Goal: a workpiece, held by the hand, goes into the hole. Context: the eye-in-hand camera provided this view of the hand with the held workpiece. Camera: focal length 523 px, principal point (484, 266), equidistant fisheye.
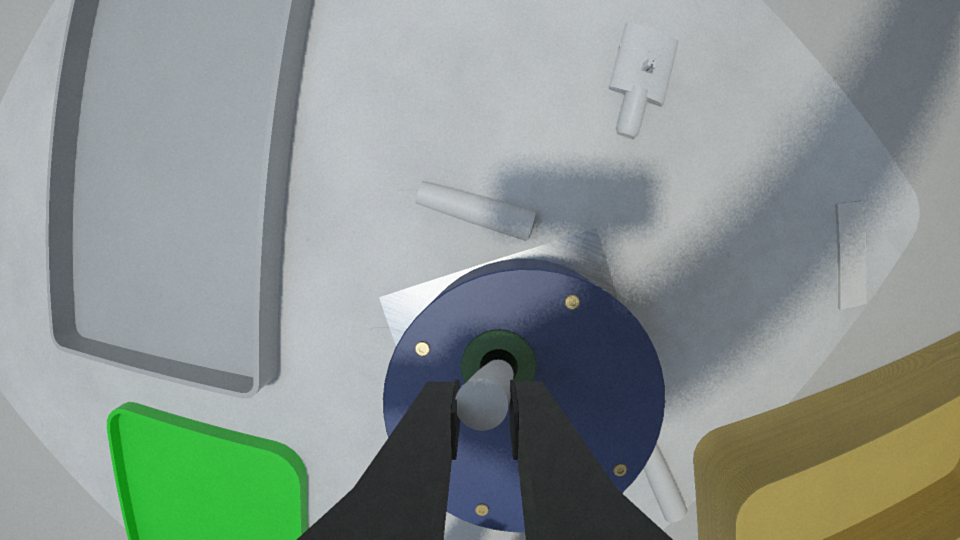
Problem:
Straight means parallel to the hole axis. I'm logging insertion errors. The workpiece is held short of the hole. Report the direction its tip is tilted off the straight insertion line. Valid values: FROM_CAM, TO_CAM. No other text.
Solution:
FROM_CAM
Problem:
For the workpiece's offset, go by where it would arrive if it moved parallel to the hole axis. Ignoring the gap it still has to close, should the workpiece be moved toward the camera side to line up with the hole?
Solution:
Yes
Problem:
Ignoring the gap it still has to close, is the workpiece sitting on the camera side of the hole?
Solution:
No
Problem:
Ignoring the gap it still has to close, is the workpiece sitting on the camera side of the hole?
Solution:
No
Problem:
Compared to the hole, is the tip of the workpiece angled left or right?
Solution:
Right.
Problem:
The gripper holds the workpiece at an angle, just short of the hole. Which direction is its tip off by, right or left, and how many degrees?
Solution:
Right, 4 degrees
